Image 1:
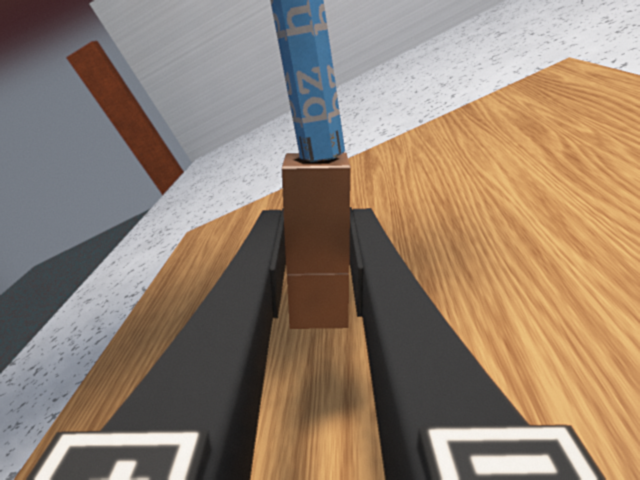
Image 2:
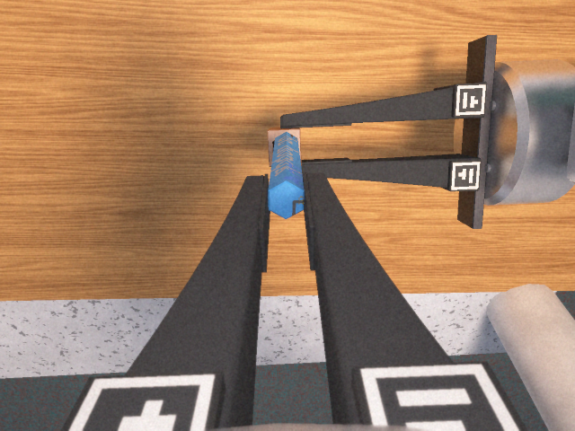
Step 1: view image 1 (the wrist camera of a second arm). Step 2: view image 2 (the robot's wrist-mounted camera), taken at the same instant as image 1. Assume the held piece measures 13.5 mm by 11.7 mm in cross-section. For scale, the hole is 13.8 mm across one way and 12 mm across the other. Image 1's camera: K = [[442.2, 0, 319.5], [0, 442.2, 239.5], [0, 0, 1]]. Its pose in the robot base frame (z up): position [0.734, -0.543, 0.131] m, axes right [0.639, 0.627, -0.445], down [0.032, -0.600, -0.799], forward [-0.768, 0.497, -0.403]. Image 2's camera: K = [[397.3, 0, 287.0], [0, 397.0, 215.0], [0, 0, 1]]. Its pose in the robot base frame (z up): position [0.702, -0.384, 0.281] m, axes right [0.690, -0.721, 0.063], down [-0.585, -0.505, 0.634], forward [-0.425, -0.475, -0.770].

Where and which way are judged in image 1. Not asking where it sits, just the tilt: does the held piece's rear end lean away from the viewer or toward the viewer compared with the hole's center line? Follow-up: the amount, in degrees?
0°
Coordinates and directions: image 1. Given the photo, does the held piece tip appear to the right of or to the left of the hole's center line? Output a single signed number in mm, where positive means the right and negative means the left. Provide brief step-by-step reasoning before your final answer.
Tip at [322, 156], hole at [316, 159]
Gap along the axis ≈ 1.1 mm
Pushed straight in, it lands at [322, 159]
Its miss has a component of 6.8 px to the right
Scale that way ≈ 3.41 px/mm
Offset = 6.8 / 3.41 = 2.0 mm
So: 2.0
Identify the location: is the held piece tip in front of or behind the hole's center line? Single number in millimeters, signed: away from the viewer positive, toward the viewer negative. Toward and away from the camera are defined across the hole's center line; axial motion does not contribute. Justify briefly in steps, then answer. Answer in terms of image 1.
Tip at [322, 156], hole at [316, 159]
Gap along the axis ≈ 1.1 mm
Pushed straight in, it lands at [322, 159]
Its miss has a component of 0.9 px toward the viewer
Scale that way ≈ 0.82 px/mm
Offset = 0.9 / 0.82 = 1.1 mm
So: -1.1
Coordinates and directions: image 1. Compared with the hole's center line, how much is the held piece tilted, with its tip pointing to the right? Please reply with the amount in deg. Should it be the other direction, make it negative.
9
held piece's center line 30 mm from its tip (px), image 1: [304, 45]
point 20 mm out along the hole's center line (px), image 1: [314, 87]
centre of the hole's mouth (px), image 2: [284, 148]
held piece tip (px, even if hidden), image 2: [286, 144]
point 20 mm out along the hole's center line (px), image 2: [284, 151]
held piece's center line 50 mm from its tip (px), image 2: [286, 171]
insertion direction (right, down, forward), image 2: [0.00, -0.24, 0.97]
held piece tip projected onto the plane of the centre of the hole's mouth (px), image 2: [286, 144]
